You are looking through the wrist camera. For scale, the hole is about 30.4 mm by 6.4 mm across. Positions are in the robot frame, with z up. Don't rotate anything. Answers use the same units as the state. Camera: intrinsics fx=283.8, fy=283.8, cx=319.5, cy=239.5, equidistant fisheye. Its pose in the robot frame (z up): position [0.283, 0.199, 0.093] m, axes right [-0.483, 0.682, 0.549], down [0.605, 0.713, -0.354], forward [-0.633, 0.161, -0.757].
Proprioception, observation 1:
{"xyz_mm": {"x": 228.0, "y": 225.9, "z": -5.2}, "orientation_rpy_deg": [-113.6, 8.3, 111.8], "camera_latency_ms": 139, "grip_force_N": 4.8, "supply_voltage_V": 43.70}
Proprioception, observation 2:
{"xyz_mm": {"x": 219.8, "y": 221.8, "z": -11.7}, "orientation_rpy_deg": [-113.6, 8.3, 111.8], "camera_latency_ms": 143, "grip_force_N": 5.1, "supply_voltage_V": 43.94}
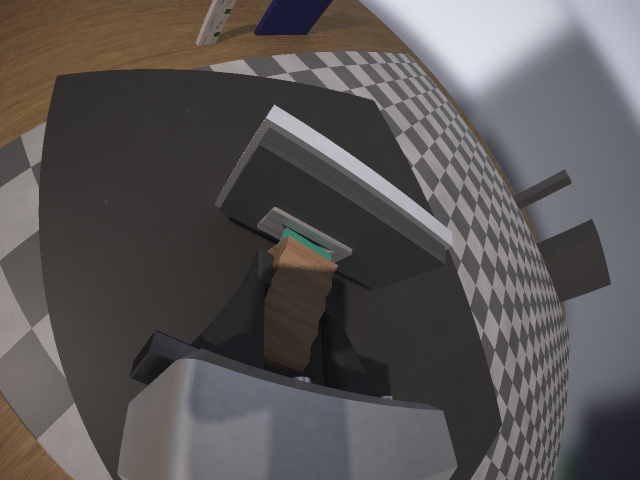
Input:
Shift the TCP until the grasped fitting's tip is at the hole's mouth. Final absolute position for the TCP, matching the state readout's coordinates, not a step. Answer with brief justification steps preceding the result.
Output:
Now at {"x": 219.8, "y": 221.8, "z": -11.7}
Move by {"x": -1.1, "y": -1.3, "z": -1.6}
x: 219.8 - 1.1 = 218.7
y: 221.8 - 1.3 = 220.5
z: -11.7 - 1.6 = -13.3
=> {"x": 218.7, "y": 220.5, "z": -13.3}
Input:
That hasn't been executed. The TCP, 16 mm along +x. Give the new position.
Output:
{"x": 235.8, "y": 221.8, "z": -11.7}
